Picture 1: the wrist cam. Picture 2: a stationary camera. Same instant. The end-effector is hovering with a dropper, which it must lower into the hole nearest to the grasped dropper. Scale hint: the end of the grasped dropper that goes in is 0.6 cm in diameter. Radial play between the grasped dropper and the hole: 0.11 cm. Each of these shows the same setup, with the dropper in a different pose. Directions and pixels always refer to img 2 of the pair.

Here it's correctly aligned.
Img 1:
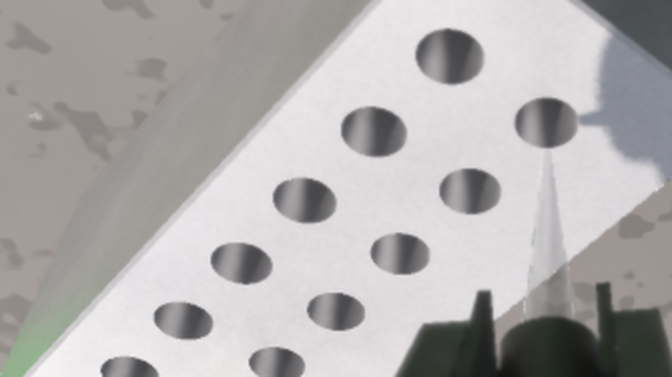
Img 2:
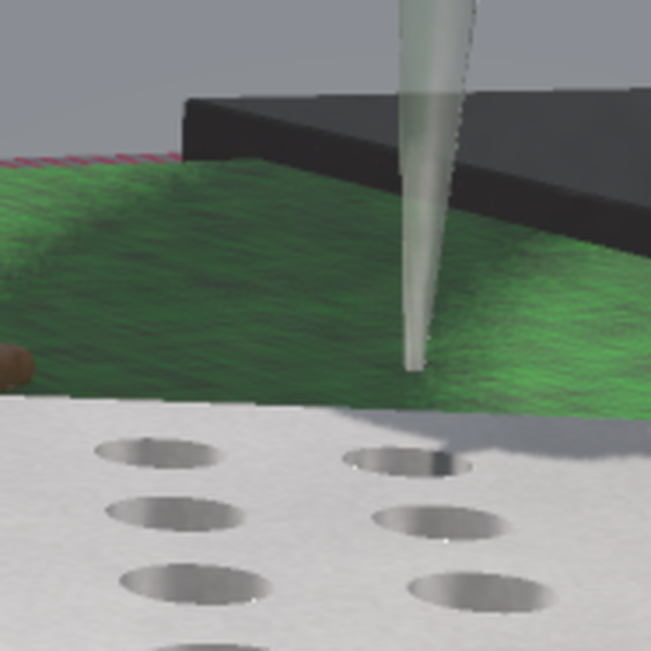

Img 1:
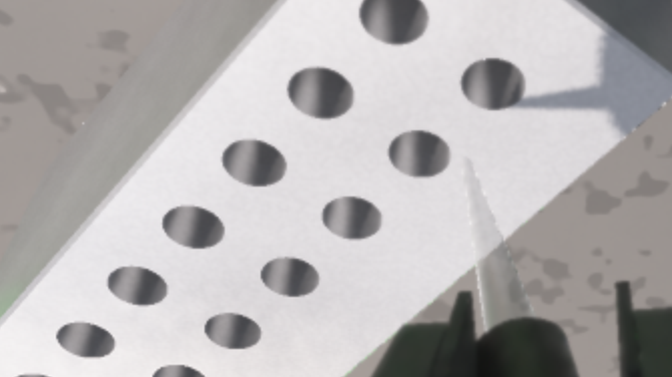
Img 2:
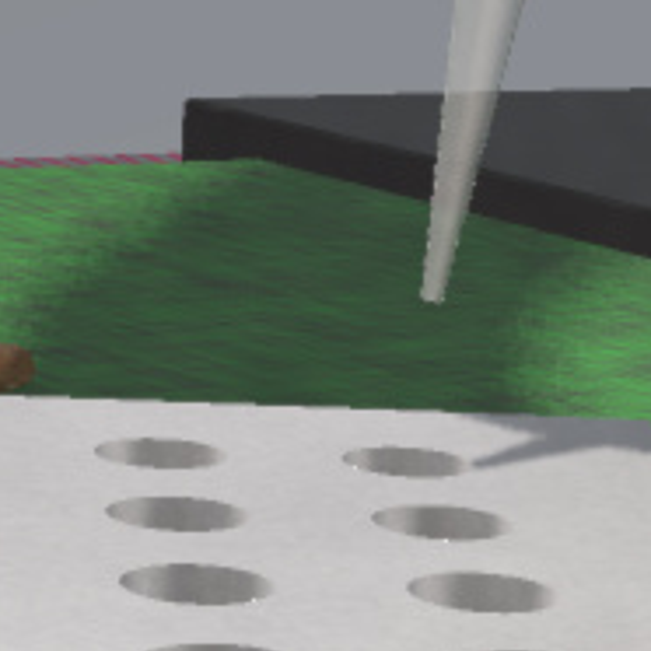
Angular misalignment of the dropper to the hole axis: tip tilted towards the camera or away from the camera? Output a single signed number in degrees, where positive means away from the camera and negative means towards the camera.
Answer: -10
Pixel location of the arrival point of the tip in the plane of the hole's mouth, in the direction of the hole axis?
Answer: (419, 480)

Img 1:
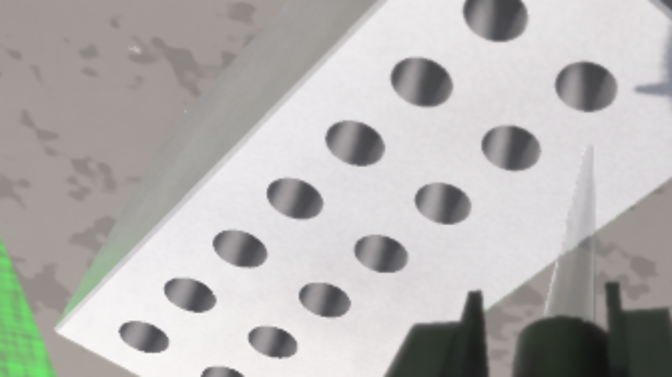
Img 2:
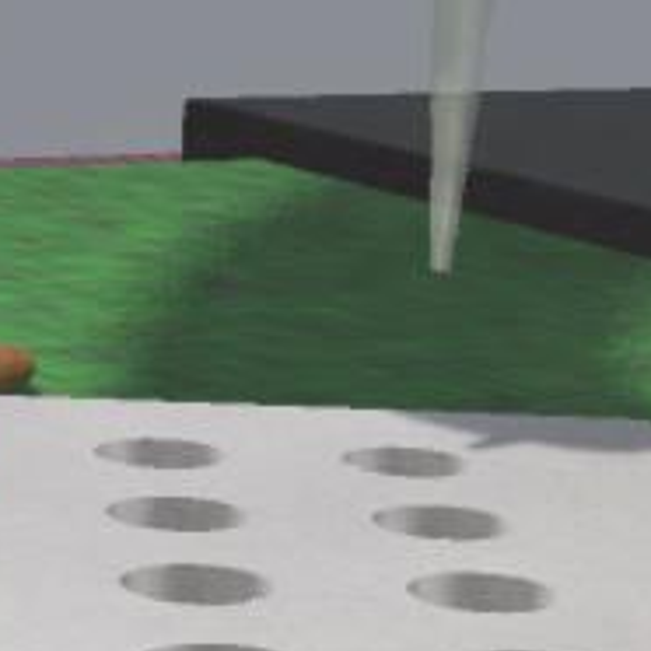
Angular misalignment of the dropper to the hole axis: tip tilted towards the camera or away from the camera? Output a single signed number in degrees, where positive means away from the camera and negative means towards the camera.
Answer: -1
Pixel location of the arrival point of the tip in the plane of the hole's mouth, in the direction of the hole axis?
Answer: (427, 459)

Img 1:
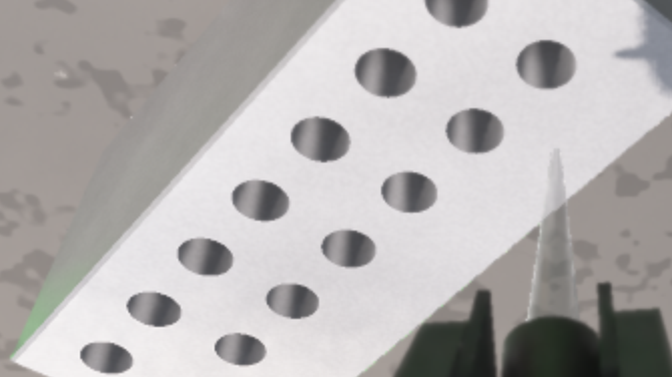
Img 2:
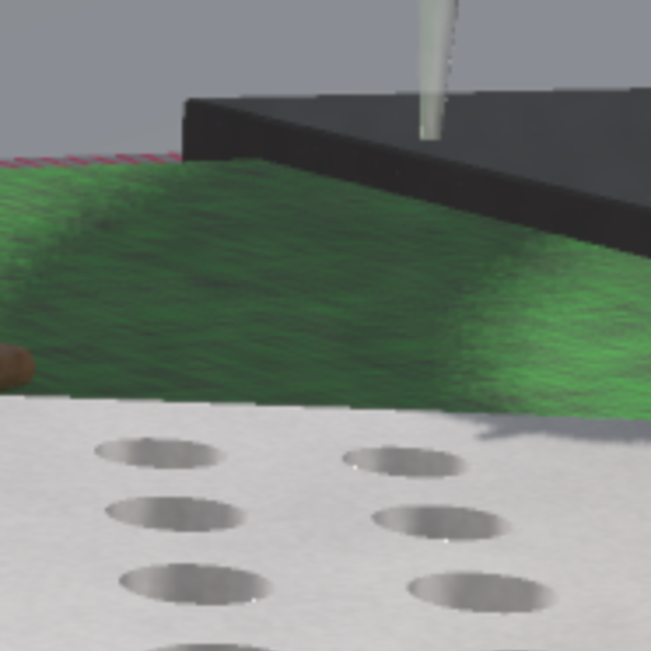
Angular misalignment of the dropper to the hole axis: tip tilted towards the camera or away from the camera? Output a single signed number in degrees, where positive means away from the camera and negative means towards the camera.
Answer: 1
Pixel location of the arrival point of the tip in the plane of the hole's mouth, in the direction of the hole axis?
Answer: (409, 457)

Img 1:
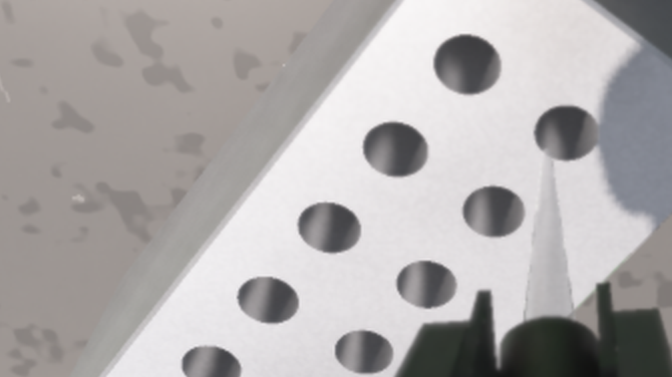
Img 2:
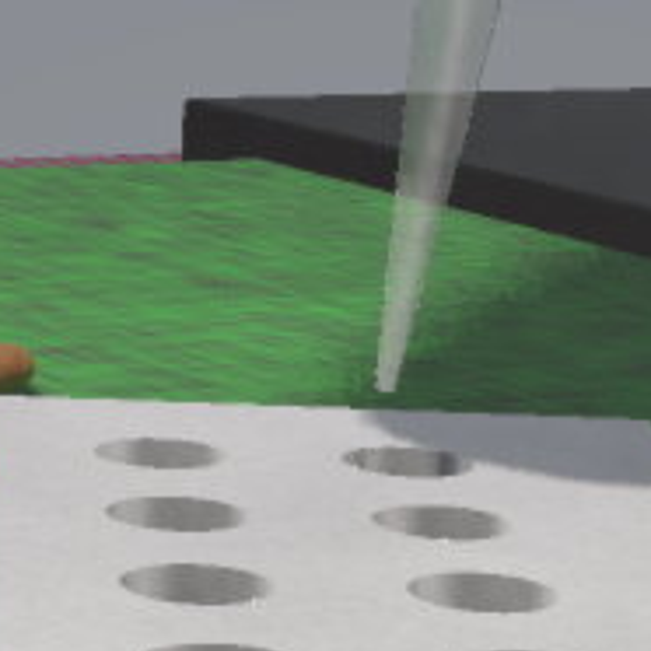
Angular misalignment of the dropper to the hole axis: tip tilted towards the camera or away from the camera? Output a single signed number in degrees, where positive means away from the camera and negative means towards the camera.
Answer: 5
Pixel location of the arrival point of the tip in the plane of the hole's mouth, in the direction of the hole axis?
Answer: (379, 466)
